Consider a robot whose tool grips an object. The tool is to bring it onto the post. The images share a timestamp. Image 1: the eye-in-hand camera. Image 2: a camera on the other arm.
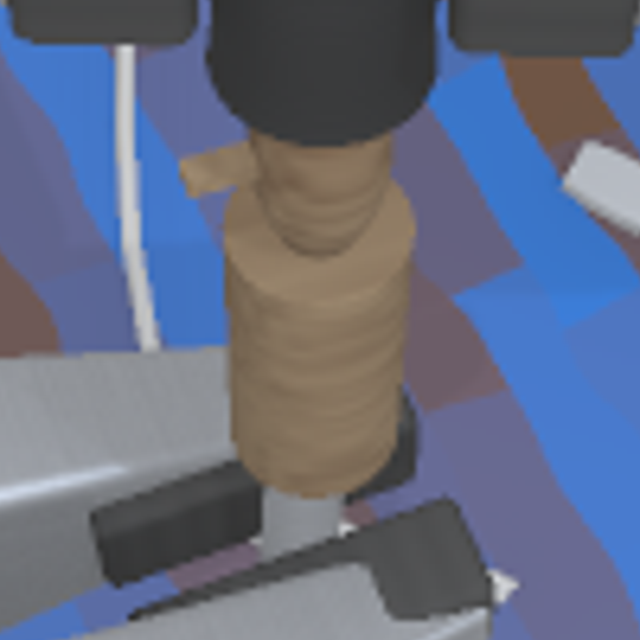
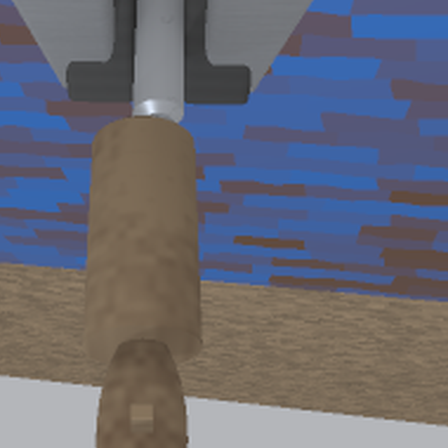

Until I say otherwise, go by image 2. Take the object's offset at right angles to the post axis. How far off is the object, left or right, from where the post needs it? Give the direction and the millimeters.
1.4 mm left

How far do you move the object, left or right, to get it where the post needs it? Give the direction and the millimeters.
1.4 mm right

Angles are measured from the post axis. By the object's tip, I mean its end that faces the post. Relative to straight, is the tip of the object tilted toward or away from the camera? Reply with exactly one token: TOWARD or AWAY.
AWAY

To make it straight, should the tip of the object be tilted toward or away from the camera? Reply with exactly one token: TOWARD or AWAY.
TOWARD
